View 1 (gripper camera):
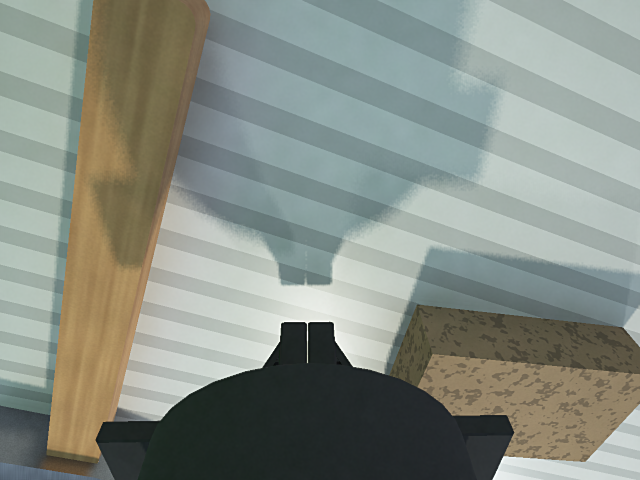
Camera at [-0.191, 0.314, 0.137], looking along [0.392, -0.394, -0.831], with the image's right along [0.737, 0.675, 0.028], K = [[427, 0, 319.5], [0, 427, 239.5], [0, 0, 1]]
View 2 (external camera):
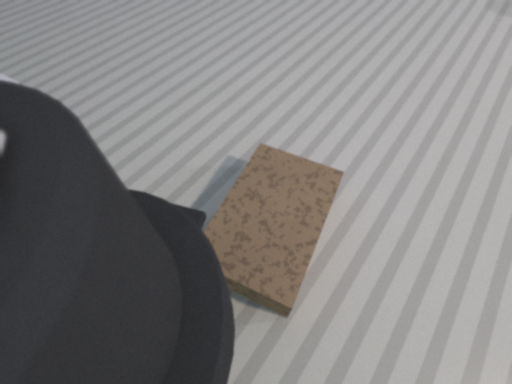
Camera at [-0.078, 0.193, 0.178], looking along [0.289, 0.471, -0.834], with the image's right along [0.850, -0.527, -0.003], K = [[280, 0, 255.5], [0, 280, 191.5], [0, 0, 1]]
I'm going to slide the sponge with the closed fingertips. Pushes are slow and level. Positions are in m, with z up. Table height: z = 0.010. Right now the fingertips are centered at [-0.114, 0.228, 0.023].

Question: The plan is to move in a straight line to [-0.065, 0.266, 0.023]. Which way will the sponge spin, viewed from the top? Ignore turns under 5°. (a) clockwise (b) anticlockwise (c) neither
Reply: a
